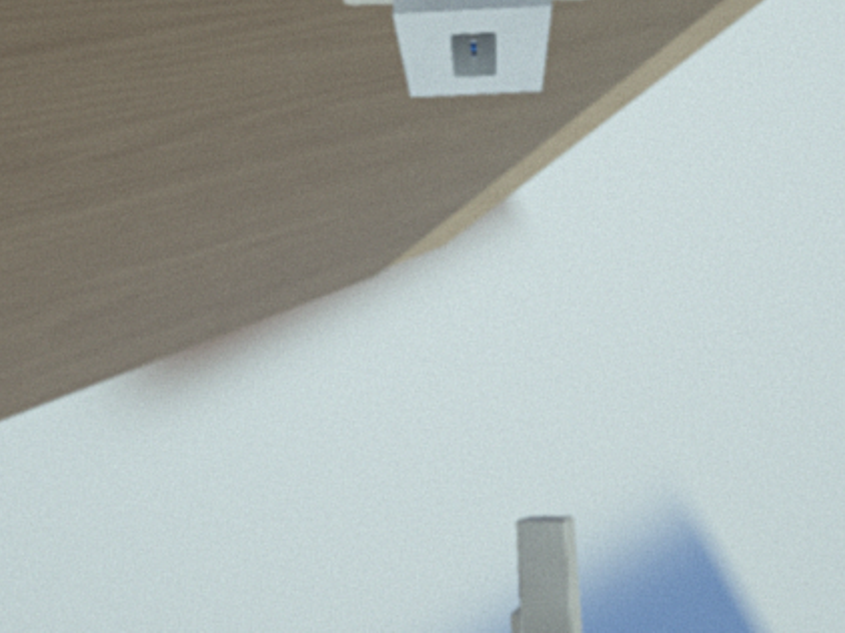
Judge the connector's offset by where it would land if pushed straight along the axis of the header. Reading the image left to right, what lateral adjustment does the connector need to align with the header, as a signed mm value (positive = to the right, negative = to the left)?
-5.0 mm
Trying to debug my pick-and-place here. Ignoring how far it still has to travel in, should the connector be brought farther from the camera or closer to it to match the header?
Closer
